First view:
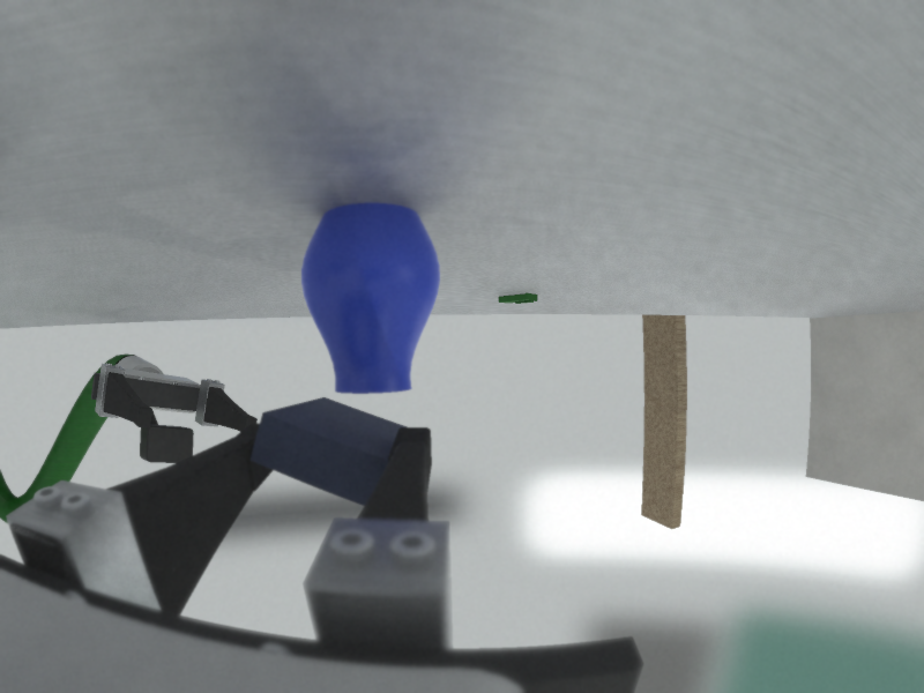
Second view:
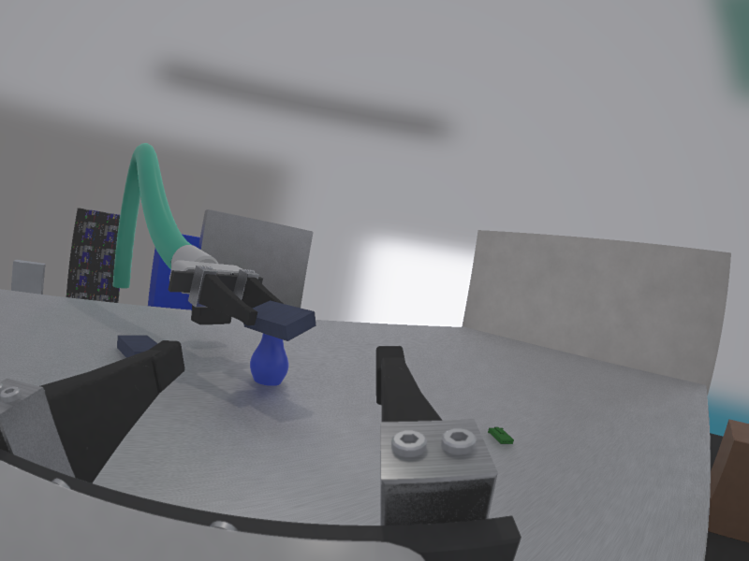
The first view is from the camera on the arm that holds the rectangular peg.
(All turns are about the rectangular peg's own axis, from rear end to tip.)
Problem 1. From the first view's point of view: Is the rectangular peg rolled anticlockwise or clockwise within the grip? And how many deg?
18.8° clockwise
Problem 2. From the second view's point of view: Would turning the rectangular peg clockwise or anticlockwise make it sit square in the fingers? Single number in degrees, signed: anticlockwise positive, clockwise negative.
-18.8
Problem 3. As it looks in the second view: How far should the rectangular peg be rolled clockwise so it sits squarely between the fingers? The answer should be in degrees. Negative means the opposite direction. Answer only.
18.8
